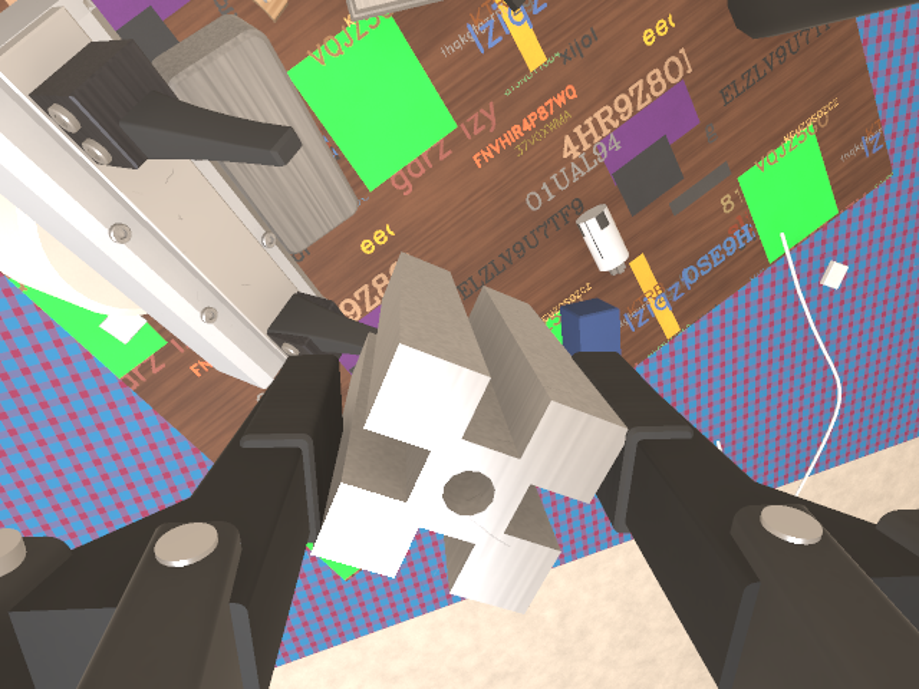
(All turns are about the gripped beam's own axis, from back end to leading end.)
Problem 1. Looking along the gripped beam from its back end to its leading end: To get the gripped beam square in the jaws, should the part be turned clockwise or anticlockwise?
Anticlockwise
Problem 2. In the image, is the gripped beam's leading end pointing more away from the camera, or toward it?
Away
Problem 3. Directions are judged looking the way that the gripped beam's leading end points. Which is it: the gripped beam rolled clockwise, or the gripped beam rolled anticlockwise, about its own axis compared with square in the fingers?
Clockwise
